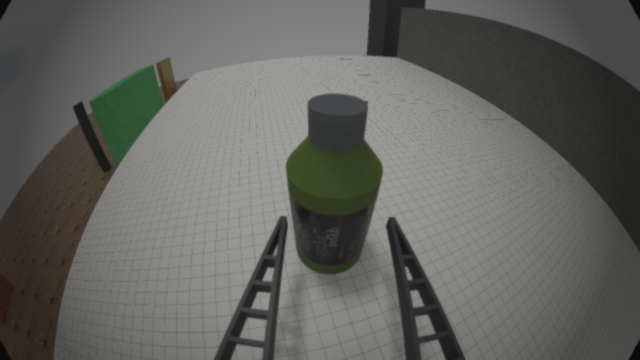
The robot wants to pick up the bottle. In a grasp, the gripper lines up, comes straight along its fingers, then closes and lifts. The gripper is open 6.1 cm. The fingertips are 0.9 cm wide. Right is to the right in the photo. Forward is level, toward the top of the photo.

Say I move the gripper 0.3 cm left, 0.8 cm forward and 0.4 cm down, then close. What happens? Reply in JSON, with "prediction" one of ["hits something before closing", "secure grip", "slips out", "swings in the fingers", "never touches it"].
{"prediction": "secure grip"}

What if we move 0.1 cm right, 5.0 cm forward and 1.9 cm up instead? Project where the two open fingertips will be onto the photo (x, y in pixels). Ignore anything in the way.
(293, 148) and (378, 149)

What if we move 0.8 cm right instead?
(300, 221) and (399, 221)

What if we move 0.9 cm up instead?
(285, 210) and (390, 211)

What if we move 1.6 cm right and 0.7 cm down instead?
(313, 228) and (407, 227)

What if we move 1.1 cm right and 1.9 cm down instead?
(306, 238) and (396, 237)

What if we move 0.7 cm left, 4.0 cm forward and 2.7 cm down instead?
(286, 202) and (361, 203)

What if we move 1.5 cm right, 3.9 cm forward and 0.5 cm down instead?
(314, 183) and (394, 184)

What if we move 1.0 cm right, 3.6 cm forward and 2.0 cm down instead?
(307, 200) and (384, 201)
